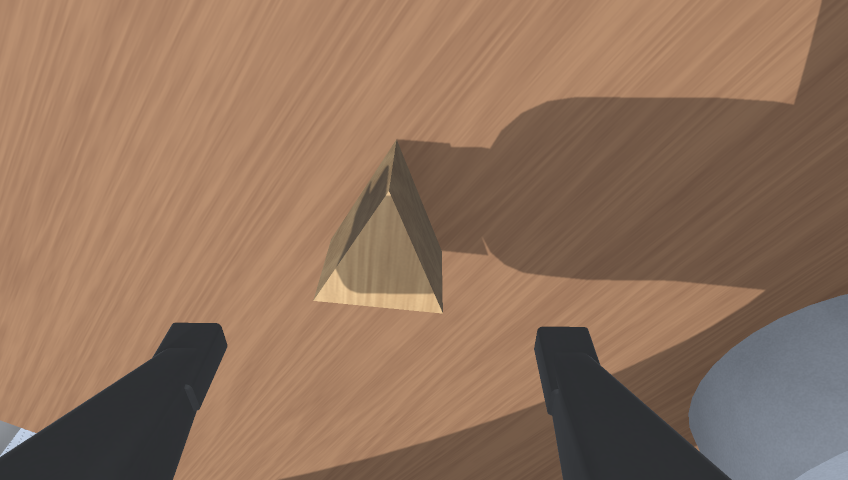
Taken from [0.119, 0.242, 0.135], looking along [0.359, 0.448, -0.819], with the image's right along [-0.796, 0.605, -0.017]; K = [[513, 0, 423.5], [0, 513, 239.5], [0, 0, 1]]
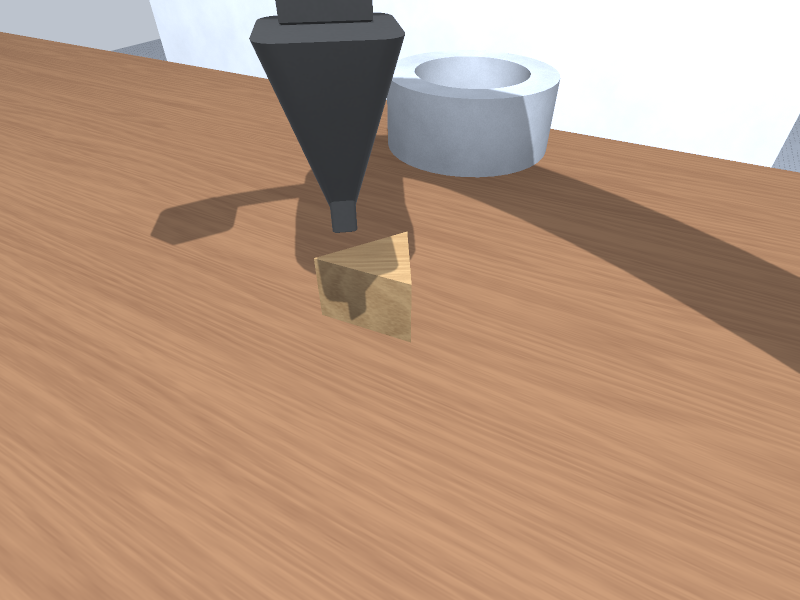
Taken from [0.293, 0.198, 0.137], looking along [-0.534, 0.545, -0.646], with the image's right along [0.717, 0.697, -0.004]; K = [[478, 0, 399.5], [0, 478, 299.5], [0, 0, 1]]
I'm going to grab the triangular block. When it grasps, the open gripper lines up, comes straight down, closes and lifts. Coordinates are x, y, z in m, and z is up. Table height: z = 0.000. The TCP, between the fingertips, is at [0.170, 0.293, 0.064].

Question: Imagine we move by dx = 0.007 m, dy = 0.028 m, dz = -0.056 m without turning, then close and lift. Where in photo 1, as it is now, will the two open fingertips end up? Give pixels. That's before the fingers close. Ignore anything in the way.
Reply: [340, 264] and [532, 266]

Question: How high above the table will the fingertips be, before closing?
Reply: 0.008 m

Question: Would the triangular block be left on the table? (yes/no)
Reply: yes

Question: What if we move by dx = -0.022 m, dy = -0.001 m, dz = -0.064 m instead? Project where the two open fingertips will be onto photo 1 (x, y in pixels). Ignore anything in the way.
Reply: [349, 134] and [564, 135]

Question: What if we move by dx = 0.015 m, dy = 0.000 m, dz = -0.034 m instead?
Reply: [232, 262] and [464, 264]

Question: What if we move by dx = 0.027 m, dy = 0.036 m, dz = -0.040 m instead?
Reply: [300, 342] and [495, 345]

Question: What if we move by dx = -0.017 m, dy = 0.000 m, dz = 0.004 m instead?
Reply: [281, 309] and [622, 312]

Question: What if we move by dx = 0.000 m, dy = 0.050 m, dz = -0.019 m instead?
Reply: [393, 389] and [618, 392]

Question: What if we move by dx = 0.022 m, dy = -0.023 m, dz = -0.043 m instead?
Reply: [154, 199] and [387, 201]

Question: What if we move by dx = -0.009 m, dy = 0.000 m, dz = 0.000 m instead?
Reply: [257, 314] and [577, 317]

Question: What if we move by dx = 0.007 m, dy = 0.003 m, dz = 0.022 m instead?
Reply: [169, 460] and [530, 466]
